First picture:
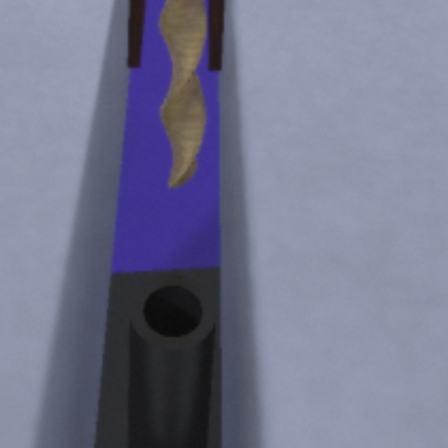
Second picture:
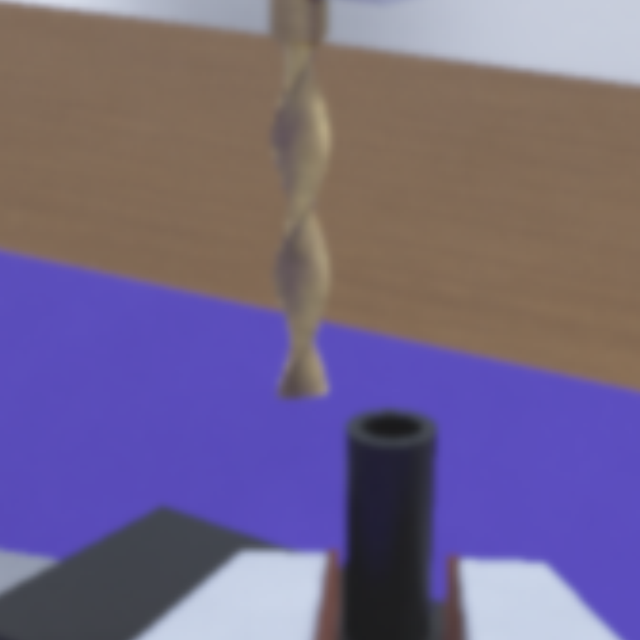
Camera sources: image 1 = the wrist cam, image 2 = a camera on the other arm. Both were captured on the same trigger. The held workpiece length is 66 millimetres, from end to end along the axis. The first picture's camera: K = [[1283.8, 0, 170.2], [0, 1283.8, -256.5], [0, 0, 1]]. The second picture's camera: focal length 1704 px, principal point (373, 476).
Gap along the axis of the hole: 7.9 mm
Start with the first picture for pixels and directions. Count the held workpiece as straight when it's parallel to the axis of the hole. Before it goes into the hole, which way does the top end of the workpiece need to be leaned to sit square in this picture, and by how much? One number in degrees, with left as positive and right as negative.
-2°
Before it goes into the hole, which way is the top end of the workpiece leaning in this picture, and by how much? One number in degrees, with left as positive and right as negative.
2°
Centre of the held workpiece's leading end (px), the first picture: (182, 173)
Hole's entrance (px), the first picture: (173, 310)
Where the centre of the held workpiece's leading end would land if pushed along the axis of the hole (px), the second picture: (301, 463)
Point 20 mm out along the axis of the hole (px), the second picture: (395, 252)
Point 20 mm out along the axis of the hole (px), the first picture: (177, 192)
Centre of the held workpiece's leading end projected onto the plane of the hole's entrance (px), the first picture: (180, 217)
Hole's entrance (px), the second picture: (391, 426)
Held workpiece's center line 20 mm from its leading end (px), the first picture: (182, 47)
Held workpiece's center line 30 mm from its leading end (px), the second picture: (299, 107)
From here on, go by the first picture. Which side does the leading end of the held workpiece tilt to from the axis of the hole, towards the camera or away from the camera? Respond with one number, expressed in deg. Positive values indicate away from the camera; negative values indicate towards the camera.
-2
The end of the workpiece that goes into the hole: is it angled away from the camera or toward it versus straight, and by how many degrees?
Toward the camera, 2°
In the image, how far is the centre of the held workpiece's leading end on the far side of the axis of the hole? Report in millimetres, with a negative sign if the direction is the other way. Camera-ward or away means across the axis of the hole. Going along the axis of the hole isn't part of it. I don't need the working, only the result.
13.8
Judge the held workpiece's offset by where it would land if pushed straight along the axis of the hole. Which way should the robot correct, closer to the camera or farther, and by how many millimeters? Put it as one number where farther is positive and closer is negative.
-13.8 mm
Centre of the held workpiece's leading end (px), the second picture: (301, 393)
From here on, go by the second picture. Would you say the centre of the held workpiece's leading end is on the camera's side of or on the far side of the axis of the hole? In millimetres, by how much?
Camera's side, 9.9 mm
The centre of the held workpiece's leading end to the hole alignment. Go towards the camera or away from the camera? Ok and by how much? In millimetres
Away, 9.9 mm
